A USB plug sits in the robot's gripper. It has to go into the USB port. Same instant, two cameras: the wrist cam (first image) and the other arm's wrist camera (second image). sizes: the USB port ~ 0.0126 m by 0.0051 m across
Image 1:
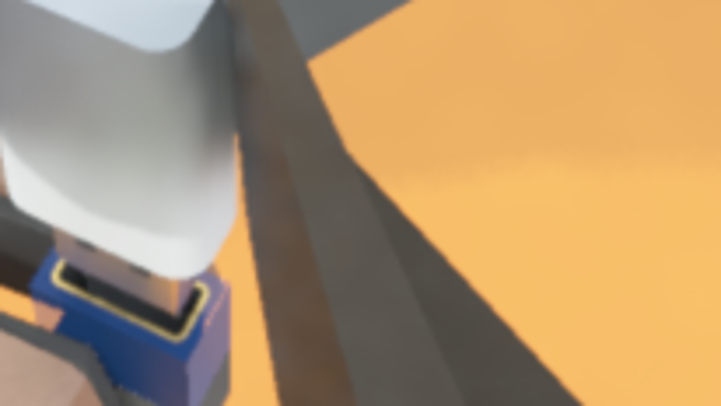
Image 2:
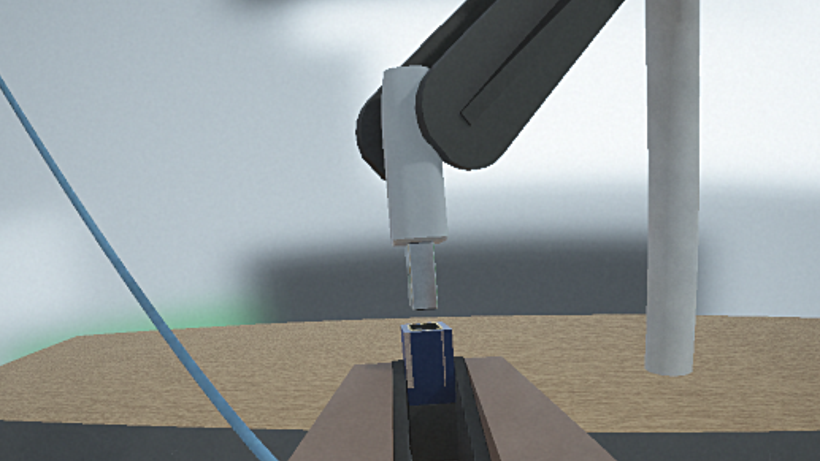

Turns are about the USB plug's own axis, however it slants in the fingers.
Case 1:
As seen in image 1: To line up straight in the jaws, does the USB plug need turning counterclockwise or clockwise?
Counterclockwise
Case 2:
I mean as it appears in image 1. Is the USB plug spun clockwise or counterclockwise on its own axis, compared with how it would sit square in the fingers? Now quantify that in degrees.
31.5 degrees clockwise
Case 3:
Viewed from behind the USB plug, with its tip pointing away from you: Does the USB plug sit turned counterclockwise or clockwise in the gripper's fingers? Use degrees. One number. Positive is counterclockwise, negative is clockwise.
-31.5
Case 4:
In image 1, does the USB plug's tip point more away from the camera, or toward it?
Away
